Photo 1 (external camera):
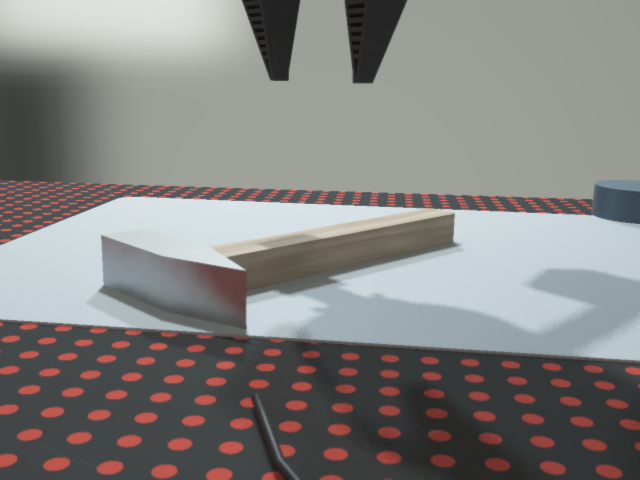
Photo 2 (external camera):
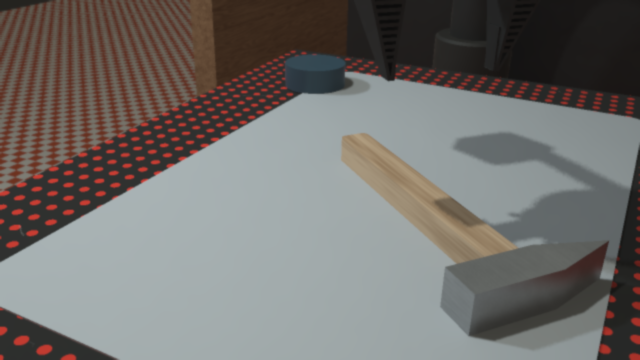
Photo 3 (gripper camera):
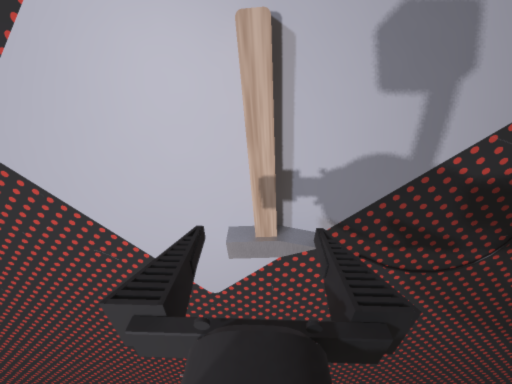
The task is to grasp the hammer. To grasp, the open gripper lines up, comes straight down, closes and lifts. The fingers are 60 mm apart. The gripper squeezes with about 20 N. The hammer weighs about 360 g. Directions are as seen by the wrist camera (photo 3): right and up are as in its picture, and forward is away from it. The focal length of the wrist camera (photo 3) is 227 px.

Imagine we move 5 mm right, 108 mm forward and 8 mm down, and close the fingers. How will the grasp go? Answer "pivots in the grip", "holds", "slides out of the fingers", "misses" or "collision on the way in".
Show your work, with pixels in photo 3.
Open fingertips: [233, 221] and [292, 222]
Their height above the table: 6 mm
Way in: clear.
The fingers overlap it by 12 mm from their tips.
Width at the pads: 21 mm
Once gripped, the pads press on it about 5° from head-on.
Weight: about 360 g
Center of mass: [263, 232], 11 mm horizontally from the middle of where it's gripped
The pads can hold that.
Answer: holds
